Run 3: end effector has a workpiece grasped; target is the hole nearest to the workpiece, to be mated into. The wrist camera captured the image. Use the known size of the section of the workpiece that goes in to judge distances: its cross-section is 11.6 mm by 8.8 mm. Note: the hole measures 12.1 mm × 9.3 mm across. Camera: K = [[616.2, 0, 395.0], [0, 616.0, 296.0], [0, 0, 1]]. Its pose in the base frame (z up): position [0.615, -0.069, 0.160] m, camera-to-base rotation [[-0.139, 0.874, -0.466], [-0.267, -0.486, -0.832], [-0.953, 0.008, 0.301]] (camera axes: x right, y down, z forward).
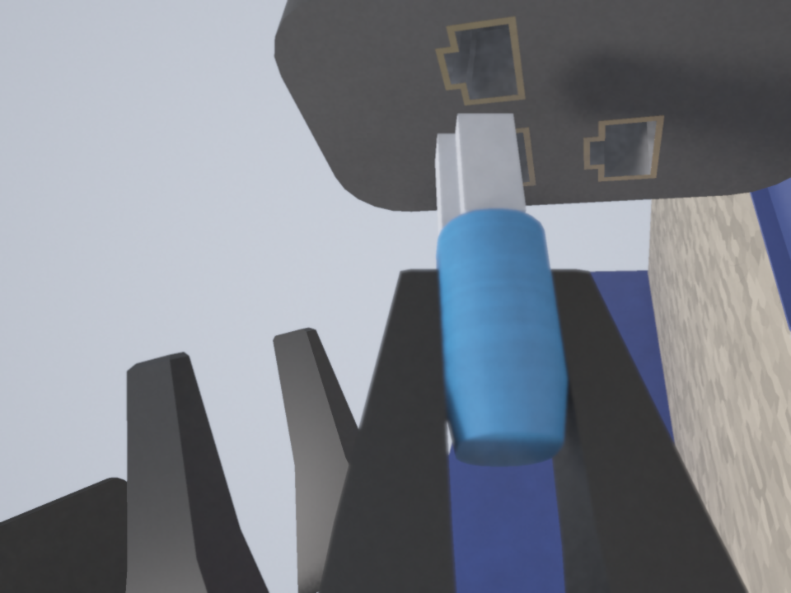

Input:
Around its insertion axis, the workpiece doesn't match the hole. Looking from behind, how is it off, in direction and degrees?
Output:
Clockwise by 16°

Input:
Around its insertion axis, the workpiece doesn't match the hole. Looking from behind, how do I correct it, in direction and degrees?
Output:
Counter-clockwise by 16°

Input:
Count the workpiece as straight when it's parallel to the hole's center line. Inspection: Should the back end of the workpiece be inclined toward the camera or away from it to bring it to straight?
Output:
The back end should be inclined 2° away from the camera.

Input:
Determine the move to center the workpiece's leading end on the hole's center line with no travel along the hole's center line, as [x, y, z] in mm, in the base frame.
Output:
[0.0, 0.0, 0.0]

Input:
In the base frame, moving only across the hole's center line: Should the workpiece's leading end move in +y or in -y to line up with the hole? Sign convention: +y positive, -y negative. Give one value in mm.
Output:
0.0

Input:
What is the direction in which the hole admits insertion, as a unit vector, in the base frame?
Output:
[-1.00, 0.00, 0.00]

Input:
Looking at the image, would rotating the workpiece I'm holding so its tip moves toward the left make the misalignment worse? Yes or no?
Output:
Yes

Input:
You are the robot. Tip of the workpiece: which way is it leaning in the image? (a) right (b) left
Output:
b

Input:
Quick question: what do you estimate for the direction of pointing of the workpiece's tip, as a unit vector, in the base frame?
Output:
[-0.99, 0.00, 0.14]

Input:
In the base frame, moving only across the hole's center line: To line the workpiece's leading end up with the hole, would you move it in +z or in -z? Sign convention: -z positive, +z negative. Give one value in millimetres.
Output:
0.0

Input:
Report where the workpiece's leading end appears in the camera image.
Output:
(479, 146)

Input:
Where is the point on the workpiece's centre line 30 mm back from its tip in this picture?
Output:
(499, 362)

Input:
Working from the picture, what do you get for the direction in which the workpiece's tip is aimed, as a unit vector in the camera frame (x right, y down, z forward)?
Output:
[0.00, -0.86, 0.50]

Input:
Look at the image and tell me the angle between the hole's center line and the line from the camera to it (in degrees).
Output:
41°

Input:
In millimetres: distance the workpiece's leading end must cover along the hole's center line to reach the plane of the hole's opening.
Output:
15.1 mm

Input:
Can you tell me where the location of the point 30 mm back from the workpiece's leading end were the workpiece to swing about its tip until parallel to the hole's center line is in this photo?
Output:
(457, 364)

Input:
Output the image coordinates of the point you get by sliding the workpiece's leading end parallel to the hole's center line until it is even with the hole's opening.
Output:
(487, 64)
